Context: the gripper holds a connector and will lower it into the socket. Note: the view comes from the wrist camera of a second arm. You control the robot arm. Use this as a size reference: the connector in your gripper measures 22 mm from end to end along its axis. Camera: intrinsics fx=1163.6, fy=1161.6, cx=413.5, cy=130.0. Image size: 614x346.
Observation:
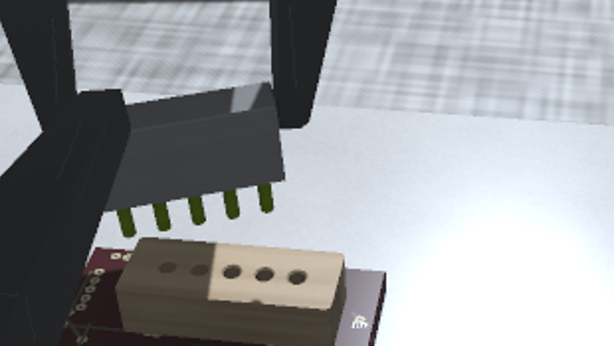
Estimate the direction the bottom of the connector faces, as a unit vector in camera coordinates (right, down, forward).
[0.02, 0.75, 0.66]
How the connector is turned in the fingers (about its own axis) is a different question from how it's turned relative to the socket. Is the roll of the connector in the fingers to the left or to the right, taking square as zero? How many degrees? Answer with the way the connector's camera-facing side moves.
0 deg
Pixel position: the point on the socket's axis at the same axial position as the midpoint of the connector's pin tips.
[225, 220]
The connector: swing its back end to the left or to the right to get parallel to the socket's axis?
Right
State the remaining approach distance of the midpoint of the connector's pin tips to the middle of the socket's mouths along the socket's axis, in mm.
10.1 mm
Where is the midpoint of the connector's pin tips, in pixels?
[199, 220]
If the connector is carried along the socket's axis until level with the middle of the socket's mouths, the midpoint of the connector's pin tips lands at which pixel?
[206, 271]
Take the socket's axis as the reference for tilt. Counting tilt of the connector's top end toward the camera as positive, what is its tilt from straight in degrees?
6°
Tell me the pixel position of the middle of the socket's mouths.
[231, 271]
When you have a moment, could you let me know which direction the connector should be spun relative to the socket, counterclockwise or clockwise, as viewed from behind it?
Clockwise
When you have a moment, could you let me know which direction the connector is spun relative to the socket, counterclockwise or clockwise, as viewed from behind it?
Counterclockwise
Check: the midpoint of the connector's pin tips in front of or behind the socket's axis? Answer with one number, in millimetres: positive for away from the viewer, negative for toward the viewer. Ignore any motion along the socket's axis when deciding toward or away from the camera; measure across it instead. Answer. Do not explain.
0.9
